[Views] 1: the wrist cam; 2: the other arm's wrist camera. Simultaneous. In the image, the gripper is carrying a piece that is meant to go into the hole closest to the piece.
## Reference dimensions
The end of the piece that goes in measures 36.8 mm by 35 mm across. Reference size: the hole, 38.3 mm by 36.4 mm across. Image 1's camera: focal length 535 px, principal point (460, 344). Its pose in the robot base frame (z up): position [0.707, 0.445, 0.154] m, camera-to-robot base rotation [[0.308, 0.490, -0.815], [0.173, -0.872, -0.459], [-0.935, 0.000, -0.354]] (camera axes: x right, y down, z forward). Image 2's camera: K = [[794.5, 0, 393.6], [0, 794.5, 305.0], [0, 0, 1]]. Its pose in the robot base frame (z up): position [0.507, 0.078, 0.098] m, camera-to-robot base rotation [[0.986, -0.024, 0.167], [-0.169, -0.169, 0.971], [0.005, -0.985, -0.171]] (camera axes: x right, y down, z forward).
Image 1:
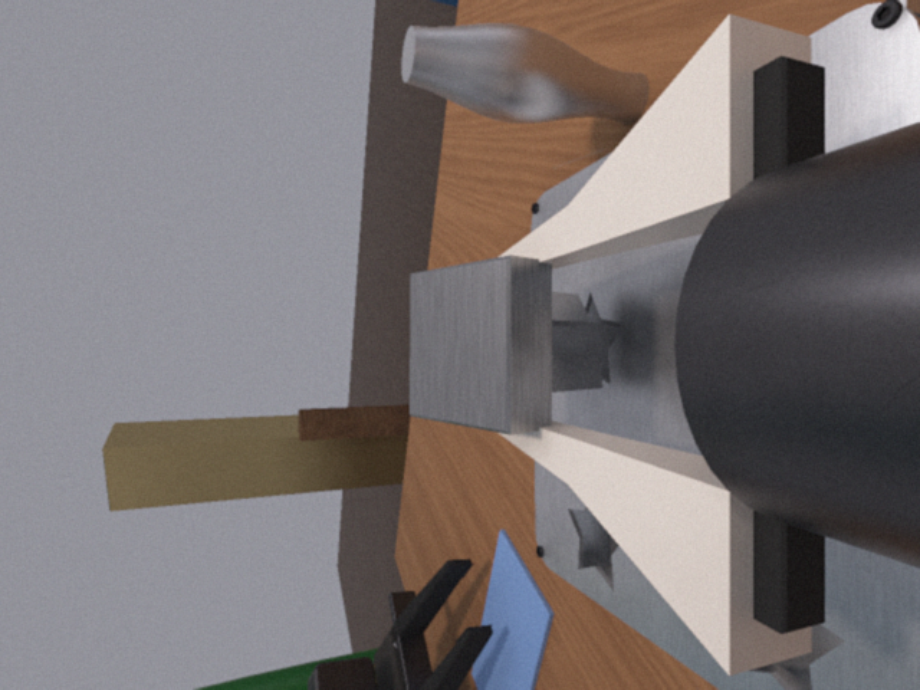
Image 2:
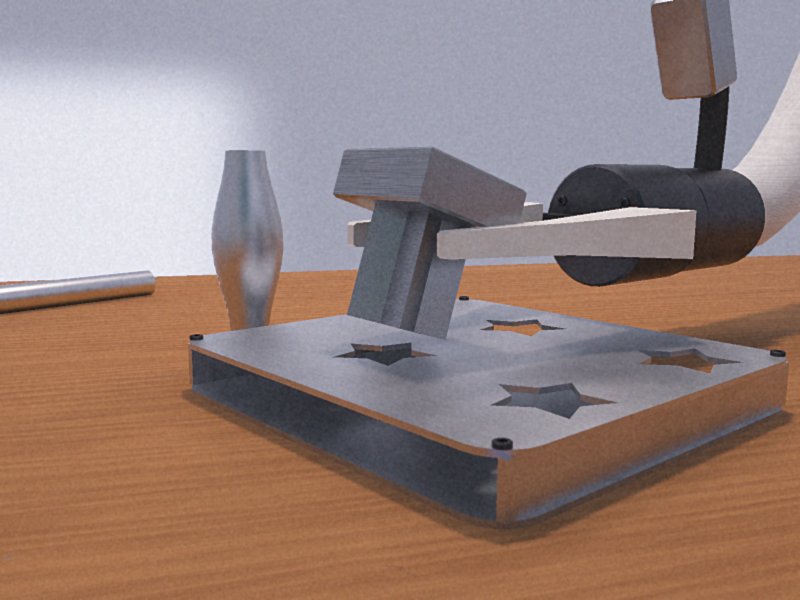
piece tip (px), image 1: (577, 345)
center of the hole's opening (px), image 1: (591, 342)
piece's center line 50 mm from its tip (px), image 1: (477, 345)
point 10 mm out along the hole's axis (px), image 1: (569, 342)
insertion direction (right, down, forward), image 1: [0.94, 0.00, 0.35]
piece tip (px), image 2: (395, 327)
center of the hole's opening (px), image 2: (383, 352)
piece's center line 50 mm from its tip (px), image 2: (428, 196)
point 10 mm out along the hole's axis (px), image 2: (383, 325)
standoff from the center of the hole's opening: 9.0 mm
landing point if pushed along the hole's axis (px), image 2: (394, 351)
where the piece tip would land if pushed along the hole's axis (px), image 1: (597, 345)
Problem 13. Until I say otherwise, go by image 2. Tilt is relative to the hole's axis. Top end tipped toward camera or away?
away
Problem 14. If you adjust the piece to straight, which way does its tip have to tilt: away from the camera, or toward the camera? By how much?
Away from the camera, 12 degrees
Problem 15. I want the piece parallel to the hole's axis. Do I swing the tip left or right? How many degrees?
right, 14°
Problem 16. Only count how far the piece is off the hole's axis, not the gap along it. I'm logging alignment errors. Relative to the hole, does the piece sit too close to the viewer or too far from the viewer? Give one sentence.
It sits too far from the viewer.
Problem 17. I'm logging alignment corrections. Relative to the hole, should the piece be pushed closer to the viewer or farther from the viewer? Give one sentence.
It should be pushed closer to the viewer.
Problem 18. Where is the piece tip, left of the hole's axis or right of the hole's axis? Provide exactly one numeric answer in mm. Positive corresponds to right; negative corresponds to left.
4.1
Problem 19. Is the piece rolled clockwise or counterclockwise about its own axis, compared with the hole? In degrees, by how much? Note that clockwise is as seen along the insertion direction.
clockwise, 2°
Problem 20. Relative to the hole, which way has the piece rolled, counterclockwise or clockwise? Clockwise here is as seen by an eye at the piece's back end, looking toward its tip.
clockwise
